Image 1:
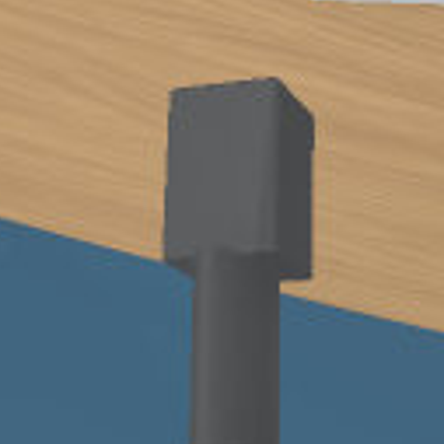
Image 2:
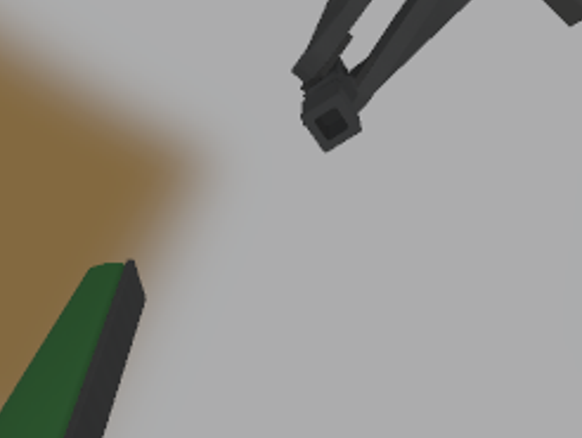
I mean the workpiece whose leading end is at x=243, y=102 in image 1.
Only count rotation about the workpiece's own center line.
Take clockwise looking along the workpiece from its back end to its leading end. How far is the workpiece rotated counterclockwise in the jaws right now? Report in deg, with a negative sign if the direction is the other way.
16

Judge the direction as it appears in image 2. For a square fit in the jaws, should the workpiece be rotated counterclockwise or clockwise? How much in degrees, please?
counterclockwise, 16°

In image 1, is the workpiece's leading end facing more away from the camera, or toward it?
away
